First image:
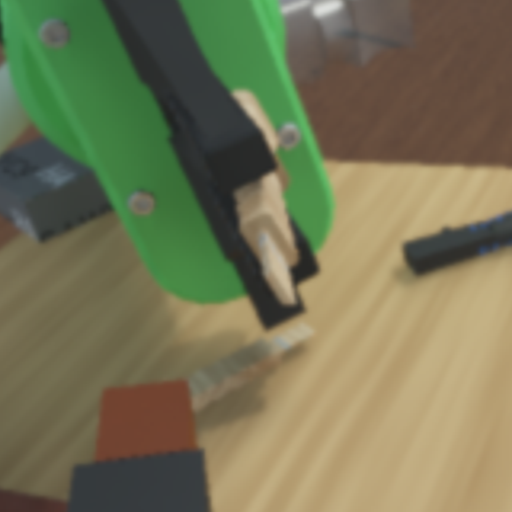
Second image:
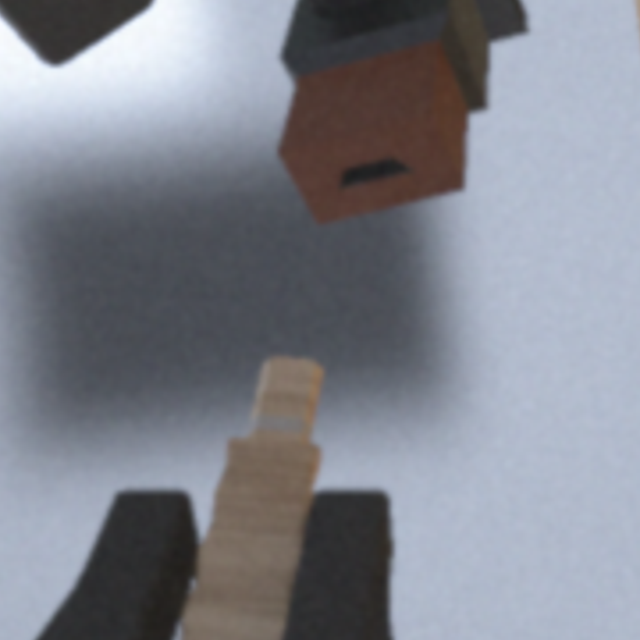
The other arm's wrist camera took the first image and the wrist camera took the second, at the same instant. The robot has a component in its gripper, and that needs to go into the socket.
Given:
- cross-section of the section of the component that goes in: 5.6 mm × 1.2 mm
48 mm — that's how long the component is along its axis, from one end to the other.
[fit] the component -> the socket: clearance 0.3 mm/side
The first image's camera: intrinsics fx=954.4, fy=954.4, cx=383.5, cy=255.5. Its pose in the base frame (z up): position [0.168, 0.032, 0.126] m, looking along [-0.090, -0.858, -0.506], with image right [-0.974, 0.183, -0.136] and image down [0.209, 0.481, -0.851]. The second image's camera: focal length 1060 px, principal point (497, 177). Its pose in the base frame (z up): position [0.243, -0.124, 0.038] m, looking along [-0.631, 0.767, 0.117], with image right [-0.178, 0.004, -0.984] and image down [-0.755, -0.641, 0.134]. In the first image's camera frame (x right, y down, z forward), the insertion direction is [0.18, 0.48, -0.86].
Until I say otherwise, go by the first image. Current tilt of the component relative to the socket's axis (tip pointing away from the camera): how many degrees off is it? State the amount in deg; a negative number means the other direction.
0

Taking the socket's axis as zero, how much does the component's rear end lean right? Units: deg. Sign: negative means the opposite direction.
-1

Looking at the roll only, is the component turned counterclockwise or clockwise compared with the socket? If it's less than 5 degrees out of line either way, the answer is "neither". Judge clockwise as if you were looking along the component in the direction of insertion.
clockwise

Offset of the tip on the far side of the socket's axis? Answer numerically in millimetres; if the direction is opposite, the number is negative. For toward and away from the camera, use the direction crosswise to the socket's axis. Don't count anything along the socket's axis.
-14.0

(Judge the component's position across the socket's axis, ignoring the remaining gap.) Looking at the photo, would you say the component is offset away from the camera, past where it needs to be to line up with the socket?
No
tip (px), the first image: (278, 288)
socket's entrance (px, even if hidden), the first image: (154, 436)
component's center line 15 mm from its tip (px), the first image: (266, 226)
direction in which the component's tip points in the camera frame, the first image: [0.20, 0.48, -0.85]
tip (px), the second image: (293, 362)
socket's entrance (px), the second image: (372, 172)
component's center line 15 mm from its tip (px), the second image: (264, 500)
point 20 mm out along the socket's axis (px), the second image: (345, 346)
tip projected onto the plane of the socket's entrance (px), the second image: (303, 314)
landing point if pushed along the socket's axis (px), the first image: (284, 318)
